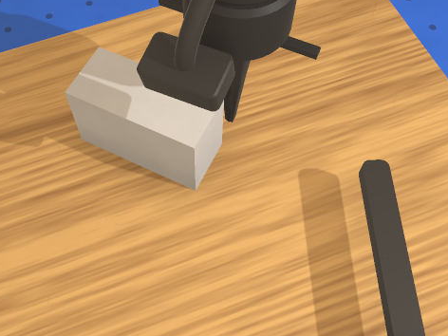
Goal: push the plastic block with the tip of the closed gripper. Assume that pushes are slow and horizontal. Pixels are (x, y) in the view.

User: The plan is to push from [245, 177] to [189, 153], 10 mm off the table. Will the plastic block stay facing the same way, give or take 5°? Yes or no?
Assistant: Yes

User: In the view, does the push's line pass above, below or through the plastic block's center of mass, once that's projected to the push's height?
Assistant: Through it

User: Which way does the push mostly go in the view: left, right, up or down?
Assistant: left
